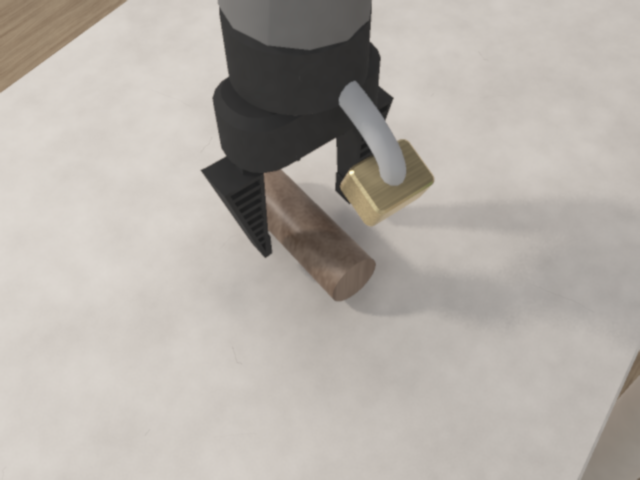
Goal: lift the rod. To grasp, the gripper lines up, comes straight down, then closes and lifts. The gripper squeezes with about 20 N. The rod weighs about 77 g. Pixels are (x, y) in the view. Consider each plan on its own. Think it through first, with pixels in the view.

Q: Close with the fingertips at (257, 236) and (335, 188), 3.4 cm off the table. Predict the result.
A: Way in: clear.
The fingers overlap it by 0.4 cm from their tips.
They meet a corner or a slope.
That's too steep for friction to hold.
Answer: It slips out of the fingers as they lift.

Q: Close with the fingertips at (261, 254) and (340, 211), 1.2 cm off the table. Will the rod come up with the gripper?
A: Way in: clear.
The fingers overlap it by 2.6 cm from their tips.
Width at the pads: 3.8 cm
Once gripped, the pads press on it about 5° from head-on.
Weight: about 77 g
Center of mass: (301, 226), 0.1 cm horizontally from the middle of where it's gripped
The pads can hold that.
Answer: Yes.
